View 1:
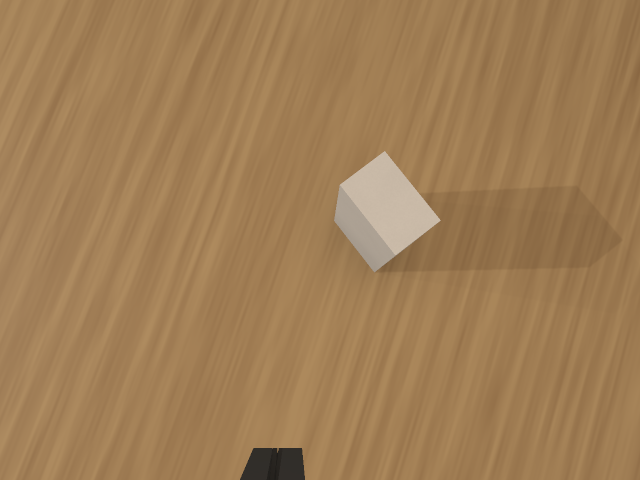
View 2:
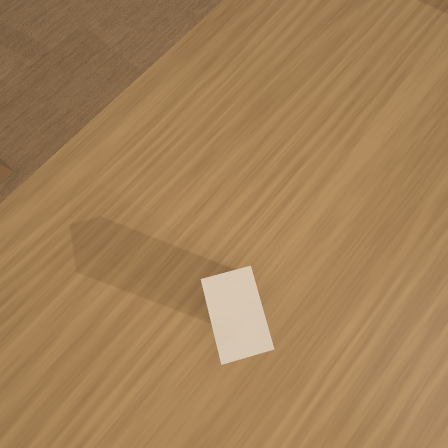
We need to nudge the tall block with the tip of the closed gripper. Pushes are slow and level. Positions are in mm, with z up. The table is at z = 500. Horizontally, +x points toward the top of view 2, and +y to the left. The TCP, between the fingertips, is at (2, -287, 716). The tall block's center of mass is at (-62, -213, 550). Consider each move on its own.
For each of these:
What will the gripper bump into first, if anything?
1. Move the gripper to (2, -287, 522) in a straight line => Nothing
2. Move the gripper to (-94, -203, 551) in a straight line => The tall block
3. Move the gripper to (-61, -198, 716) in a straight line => Nothing
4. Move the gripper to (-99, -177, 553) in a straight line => The tall block
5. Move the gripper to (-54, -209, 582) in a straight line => The tall block
